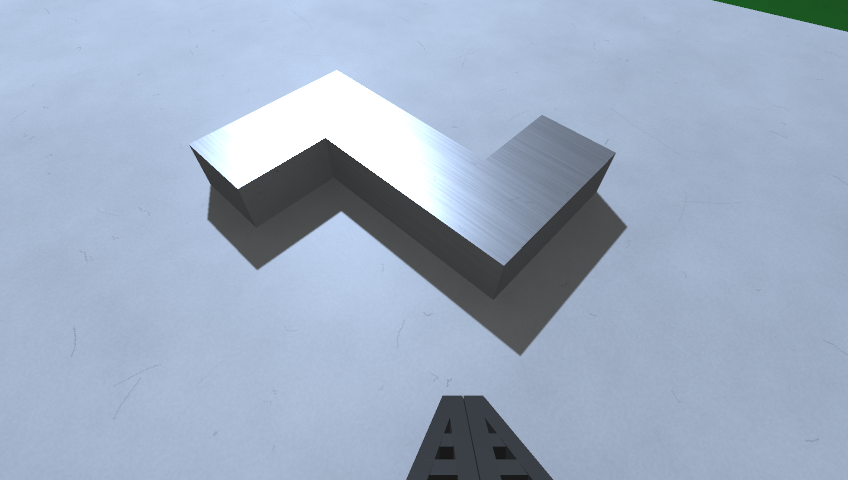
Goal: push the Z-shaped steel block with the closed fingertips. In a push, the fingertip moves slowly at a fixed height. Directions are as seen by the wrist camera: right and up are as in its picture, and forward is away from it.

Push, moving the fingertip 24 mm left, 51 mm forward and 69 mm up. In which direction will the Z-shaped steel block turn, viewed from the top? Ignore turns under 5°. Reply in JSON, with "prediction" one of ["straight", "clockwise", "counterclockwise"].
{"prediction": "straight"}

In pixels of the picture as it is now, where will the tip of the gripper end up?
[376, 153]
